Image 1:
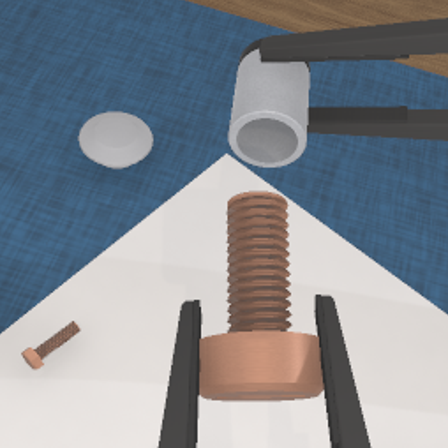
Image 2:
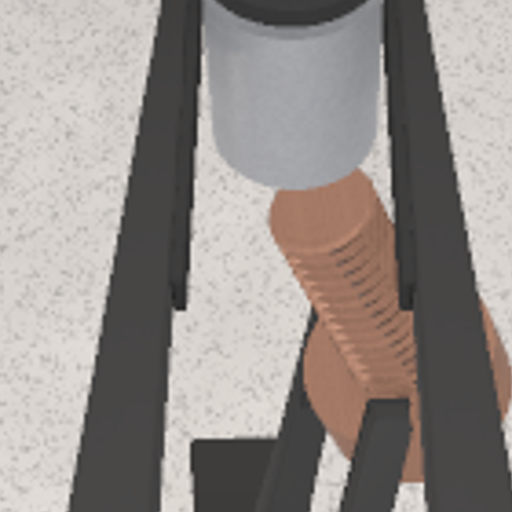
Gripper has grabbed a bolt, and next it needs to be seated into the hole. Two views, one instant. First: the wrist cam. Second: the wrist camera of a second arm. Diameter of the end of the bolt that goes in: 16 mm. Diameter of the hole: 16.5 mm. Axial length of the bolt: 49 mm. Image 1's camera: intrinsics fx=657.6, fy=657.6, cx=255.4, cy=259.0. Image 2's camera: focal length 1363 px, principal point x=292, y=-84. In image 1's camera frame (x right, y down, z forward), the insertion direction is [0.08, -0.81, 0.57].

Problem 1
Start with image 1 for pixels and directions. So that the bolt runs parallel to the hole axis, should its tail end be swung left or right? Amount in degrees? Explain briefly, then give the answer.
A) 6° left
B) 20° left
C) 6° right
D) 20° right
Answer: Tip at x=257, y=202
30 mm back along its center line: x=259, y=317
If it were straight, that would be at x=247, y=302
The difference has a component of 14.0 px right
At about 4.24 px/mm, that's 14.0 / 4.24 = 3.3 mm
Its tail end leans asin(3.3 / 30) = 6° that way, so its tip points left
Answer: A

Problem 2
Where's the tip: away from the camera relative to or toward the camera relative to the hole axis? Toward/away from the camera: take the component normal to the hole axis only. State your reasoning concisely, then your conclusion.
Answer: Image 1: tip at x=257, y=202, hole at x=267, y=141
Image 2: tip at x=319, y=204, hole at x=294, y=125
Let g be the gap along the axis, d the offset away from image 1's camera, and s the offset to the right in image 1
s ≈ -1.0 mm
In image 1 it looks 15.4 mm out along the axis: 0.7 g + 0.71 d = 15.4
In image 2 it looks 3.2 mm across the axis (right is positive): 0.98 d + 0.21 s = 3.2
Solving: g = 18.5 mm, d = 3.5 mm
Answer: away

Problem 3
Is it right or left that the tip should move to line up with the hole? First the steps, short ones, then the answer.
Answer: Tip at x=257, y=202, hole at x=267, y=141
Gap along the axis ≈ 18.4 mm
Pushed straight in, it lands at x=262, y=150
Its miss has a component of 3.7 px left
Scale that way ≈ 3.71 px/mm
Offset = 3.7 / 3.71 = 1.0 mm
Answer: right

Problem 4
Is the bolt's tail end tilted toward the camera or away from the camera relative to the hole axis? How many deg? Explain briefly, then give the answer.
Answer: If it were straight, the bolt would be seen about 50° from end-on
It's seen about 68° from end-on
Its tail end leans 68 - 50 = 18° away from the camera, so its tip points toward the camera
Answer: 18° away
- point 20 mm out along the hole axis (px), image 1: x=261, y=198
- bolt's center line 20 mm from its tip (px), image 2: x=364, y=289
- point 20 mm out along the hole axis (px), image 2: x=296, y=222
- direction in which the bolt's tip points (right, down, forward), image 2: [-0.34, -0.74, -0.58]
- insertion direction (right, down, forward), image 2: [-0.01, -0.76, -0.65]
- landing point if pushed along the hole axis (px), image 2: x=319, y=114
